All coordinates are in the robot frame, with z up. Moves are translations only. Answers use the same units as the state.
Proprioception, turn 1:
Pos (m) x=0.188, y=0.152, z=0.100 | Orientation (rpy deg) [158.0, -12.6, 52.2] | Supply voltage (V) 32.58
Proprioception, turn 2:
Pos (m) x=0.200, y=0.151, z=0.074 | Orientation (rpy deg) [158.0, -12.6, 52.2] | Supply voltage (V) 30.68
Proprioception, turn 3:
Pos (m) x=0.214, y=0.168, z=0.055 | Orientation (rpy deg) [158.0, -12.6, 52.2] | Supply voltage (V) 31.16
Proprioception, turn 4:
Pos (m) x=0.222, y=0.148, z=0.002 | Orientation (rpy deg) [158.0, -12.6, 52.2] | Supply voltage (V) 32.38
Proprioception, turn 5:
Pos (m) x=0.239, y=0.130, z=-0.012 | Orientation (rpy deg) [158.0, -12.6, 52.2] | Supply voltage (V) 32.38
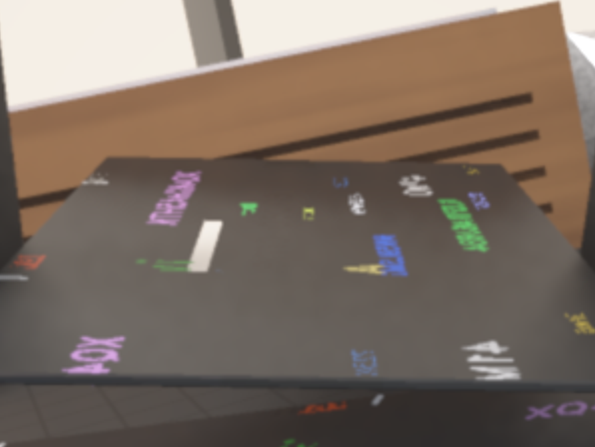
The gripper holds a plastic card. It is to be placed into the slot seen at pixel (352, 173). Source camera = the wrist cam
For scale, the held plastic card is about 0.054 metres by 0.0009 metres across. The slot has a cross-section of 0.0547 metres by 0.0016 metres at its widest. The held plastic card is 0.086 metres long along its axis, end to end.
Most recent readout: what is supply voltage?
32.38 V

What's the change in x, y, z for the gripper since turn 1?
x=0.051, y=-0.022, z=-0.112

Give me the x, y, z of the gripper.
x=0.239, y=0.130, z=-0.012
